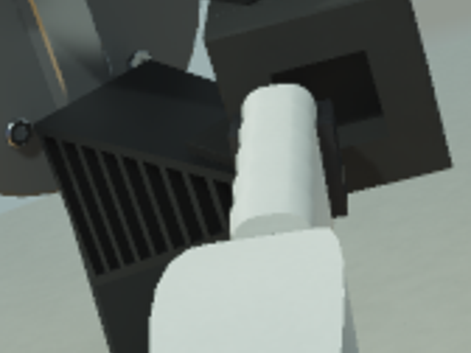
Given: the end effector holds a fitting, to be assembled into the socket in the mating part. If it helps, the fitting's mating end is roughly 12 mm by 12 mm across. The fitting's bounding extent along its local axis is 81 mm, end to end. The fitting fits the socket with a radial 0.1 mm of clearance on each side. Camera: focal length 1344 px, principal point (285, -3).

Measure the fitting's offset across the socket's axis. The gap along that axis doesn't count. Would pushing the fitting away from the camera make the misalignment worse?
Yes
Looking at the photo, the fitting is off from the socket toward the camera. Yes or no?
No
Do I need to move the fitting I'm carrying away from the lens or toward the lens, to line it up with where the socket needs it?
I need to move it toward the lens.
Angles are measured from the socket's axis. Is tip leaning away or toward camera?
away
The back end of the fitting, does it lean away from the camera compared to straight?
No
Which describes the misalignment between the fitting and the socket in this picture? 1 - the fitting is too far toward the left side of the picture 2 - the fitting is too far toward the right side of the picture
1
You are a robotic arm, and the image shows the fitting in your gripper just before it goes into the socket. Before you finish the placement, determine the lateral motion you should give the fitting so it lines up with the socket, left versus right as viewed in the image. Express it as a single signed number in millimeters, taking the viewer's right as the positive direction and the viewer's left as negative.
+5.0 mm
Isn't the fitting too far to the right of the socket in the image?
No
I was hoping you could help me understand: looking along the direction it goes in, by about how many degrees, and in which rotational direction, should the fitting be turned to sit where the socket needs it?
6° counterclockwise
